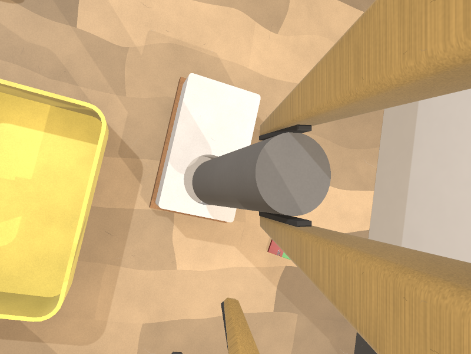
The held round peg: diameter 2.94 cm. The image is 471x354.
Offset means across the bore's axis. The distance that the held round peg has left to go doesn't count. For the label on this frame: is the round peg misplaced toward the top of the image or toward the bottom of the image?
Bottom

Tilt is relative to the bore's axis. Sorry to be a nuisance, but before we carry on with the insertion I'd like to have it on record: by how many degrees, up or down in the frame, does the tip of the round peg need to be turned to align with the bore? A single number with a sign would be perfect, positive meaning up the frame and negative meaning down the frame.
+3°

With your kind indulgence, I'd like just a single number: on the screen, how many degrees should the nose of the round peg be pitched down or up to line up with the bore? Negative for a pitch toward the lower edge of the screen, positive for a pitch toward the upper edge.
+3°

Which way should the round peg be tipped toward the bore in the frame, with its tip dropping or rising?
rising
